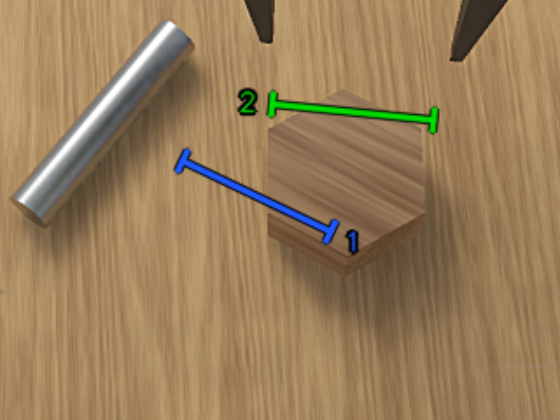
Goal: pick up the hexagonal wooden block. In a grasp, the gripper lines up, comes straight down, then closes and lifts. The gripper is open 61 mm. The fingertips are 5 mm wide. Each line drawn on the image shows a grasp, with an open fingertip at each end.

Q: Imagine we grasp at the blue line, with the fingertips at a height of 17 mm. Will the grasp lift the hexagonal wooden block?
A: No
